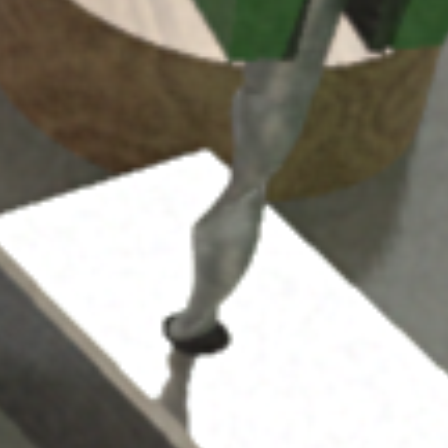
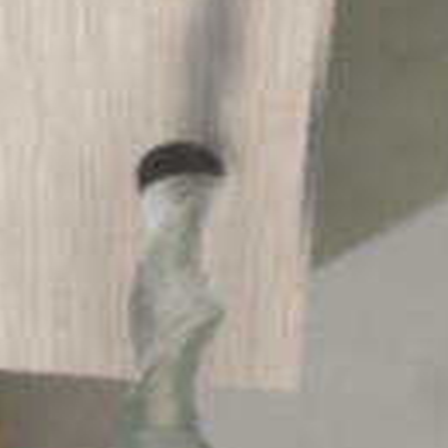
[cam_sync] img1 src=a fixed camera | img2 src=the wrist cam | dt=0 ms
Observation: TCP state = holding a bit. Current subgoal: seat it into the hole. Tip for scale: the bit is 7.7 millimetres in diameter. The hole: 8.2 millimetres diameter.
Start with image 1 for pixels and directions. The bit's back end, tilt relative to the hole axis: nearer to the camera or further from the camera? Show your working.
If it were straight, the bit would be seen about 51° from end-on
It's seen about 45° from end-on
Its back end leans 51 - 45 = 6° nearer to the camera, so its leading end points further from the camera
Final answer: Nearer

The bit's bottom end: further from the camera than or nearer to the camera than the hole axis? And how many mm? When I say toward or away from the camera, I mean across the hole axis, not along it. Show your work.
Image 1: leading end at x=195, y=321, hole at x=196, y=332
Image 2: leading end at x=187, y=191, hole at x=180, y=179
Let g be the gap along the axis, d the offset away from image 1's camera, and s the offset to the right in image 1
s ≈ -0.4 mm
In image 1 it looks 1.1 mm out along the axis: 0.78 g + 0.63 d = 1.1
In image 2 it looks 0.7 mm across the axis (right is positive): -0.67 d - 0.75 s = 0.7
Solving: g = 1.9 mm, d = -0.6 mm
Final answer: Nearer, 0.6 mm

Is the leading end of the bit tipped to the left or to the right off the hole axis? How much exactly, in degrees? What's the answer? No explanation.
Left, 4°
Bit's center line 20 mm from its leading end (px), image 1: x=239, y=194
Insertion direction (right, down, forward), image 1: [-0.10, 0.82, 0.57]
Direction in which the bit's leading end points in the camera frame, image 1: [-0.14, 0.74, 0.66]
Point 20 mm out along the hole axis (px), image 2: x=162, y=328
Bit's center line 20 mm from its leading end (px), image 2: x=177, y=321
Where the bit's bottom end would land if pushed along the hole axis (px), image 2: x=189, y=178
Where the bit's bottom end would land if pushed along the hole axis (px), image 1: x=191, y=335
